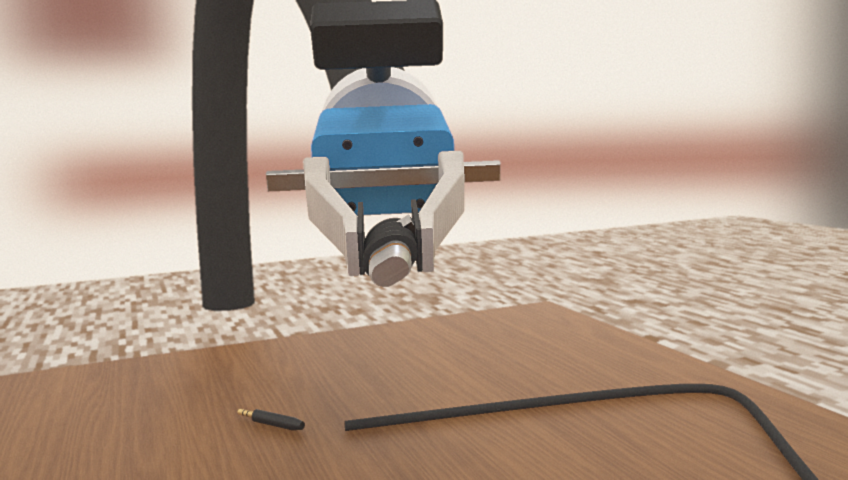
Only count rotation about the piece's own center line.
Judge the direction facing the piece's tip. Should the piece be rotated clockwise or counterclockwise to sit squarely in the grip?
clockwise
